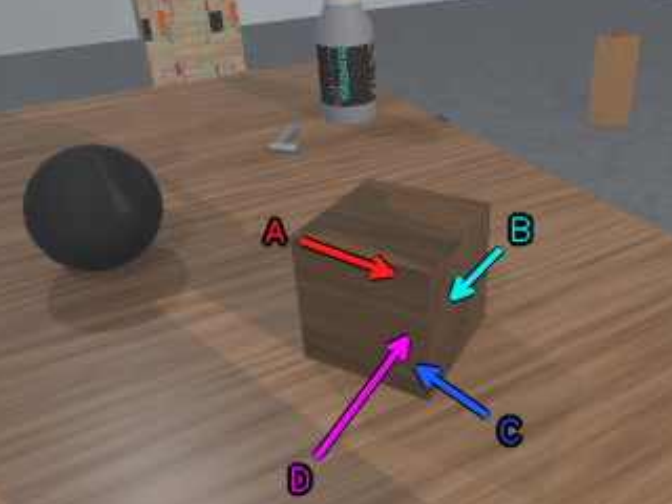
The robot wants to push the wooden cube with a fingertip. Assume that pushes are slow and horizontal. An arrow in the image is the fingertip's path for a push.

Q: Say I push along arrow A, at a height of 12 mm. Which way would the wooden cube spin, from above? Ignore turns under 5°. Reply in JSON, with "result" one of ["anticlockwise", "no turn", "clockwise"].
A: {"result": "clockwise"}
